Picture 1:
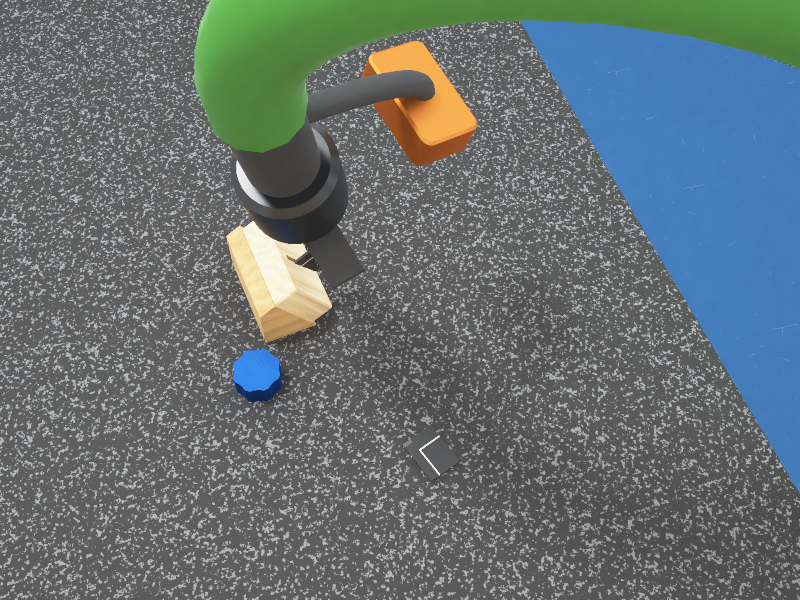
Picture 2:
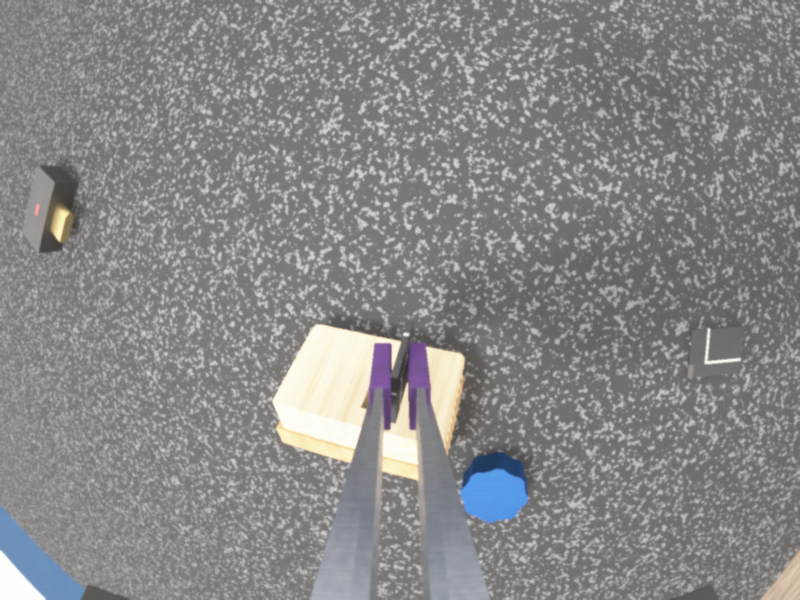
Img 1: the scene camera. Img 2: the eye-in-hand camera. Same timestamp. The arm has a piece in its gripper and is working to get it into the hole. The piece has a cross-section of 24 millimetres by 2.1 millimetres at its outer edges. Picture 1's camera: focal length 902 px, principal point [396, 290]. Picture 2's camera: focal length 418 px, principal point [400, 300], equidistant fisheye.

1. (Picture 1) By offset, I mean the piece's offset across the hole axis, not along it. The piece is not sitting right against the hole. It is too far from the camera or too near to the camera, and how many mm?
Too near to the camera, by 14.2 mm.
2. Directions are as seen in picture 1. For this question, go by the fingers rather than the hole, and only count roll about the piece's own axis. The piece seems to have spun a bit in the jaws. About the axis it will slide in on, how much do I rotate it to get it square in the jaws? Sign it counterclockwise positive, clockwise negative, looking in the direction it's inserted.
13.5°
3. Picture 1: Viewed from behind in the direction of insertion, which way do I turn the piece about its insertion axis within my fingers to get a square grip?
Anticlockwise
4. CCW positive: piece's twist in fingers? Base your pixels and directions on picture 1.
-13.5°
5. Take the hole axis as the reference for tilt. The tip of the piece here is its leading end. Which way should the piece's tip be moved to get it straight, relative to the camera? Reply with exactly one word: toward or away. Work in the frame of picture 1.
toward
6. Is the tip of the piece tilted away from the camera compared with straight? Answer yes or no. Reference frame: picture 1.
yes
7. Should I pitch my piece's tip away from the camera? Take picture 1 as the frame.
No.
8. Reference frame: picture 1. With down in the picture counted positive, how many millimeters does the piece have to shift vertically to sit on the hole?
-5.8 mm
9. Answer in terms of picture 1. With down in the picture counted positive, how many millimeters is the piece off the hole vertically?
5.8 mm
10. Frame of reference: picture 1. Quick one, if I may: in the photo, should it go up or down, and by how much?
Up, 5.8 mm
